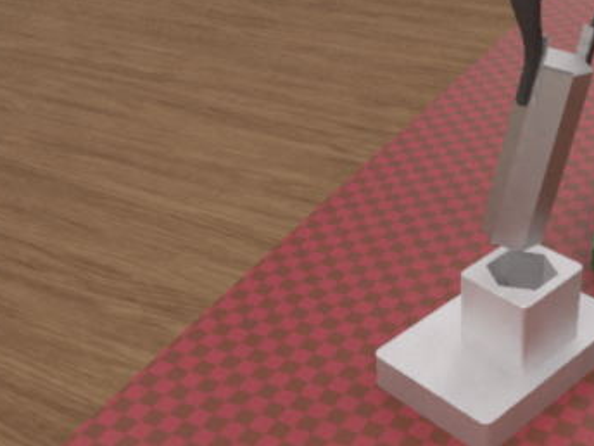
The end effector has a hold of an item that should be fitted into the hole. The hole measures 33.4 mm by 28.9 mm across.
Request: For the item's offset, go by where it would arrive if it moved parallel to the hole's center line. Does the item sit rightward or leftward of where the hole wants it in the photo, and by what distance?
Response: Leftward, 5.6 mm
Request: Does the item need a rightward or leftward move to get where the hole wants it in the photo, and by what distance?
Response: Rightward, 5.6 mm
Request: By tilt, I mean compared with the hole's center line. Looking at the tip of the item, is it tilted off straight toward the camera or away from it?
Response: Toward
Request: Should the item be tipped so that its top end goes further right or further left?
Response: left
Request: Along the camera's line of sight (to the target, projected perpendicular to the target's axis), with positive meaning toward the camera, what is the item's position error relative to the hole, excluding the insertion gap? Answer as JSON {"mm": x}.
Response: {"mm": -12.2}
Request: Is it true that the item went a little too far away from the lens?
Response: Yes
